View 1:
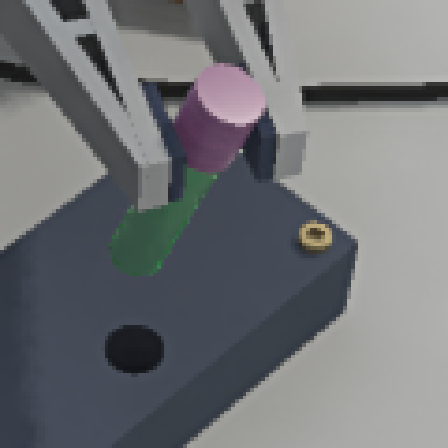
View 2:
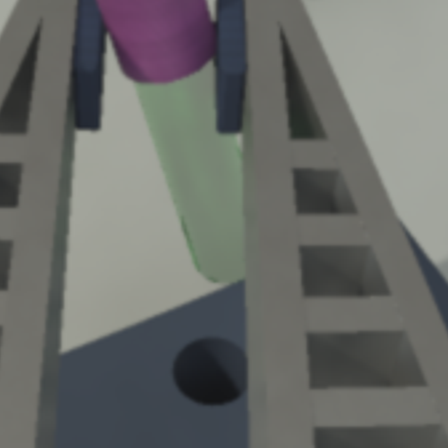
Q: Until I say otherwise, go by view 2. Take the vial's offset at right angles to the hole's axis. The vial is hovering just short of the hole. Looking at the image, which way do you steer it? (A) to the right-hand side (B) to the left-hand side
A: B
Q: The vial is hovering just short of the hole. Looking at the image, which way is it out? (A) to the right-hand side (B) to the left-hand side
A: A
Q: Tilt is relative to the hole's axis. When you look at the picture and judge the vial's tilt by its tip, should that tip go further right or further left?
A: The tip should go further left.
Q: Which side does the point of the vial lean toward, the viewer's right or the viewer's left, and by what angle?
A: The viewer's right, 15.9°
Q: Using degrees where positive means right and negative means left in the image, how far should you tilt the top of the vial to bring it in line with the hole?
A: 15.9°
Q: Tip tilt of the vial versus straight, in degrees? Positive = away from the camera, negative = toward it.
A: -8.2°
